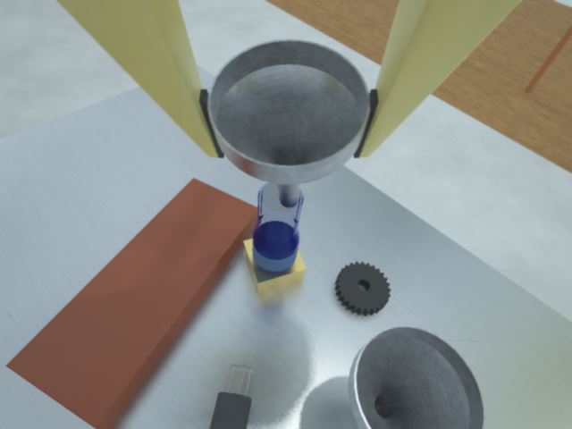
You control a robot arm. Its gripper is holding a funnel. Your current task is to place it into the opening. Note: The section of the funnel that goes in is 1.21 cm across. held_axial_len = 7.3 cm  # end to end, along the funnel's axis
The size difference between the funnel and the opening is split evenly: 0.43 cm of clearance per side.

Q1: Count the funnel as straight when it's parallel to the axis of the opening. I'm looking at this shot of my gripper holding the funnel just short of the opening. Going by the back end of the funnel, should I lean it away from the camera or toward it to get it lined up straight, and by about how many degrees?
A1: Away from the camera, 15°
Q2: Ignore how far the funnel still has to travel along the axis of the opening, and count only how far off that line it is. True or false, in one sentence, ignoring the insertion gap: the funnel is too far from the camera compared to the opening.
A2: False, it is not too far from the camera.
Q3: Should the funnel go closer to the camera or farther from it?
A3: Farther
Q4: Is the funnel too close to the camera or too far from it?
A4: Too close
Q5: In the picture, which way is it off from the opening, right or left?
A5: right
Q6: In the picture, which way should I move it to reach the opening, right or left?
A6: left
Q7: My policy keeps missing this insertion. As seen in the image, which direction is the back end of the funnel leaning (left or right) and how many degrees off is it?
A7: Left, 4 degrees
